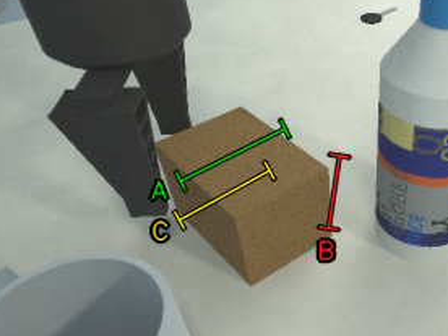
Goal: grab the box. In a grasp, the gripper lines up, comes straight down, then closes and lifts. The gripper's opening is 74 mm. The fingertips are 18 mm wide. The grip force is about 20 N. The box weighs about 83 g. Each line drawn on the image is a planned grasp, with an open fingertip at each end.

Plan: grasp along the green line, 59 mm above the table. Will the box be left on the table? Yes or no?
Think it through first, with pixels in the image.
Open fingertips: [180, 181] and [285, 128]
Way in: clear.
Between the pads: nothing. They close 3 mm short of it.
Answer: Yes
